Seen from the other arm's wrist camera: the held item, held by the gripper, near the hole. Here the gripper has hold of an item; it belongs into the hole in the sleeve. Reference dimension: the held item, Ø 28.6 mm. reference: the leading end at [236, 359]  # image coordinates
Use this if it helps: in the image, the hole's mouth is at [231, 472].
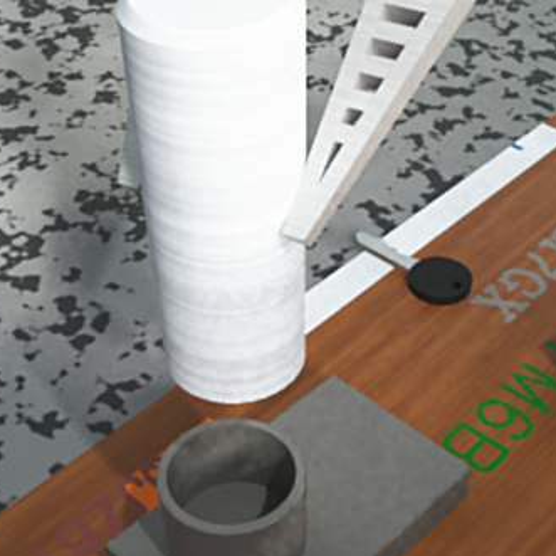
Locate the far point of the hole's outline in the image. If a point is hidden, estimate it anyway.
[228, 424]
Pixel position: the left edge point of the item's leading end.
[176, 363]
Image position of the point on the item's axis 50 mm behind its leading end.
[221, 148]
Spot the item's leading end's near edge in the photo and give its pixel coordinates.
[239, 402]
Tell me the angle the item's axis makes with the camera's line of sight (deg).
46 deg
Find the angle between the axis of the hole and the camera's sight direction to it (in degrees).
40 deg
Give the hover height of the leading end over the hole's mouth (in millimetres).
31.3 mm
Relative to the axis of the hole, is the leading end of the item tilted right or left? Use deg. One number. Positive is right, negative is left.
0
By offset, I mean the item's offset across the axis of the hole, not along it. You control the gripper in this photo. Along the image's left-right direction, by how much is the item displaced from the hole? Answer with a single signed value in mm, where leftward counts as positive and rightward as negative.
-2.8 mm
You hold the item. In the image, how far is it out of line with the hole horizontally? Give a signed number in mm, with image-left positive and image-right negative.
-2.8 mm
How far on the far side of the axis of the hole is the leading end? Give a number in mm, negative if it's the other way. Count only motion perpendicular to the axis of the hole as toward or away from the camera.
4.2
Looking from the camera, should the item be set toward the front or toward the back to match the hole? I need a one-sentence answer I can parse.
It should be set toward the front.
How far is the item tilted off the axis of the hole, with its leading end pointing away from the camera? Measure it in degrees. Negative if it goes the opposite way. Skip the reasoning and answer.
0
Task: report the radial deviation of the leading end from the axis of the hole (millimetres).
5.1 mm
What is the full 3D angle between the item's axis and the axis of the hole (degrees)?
0 deg
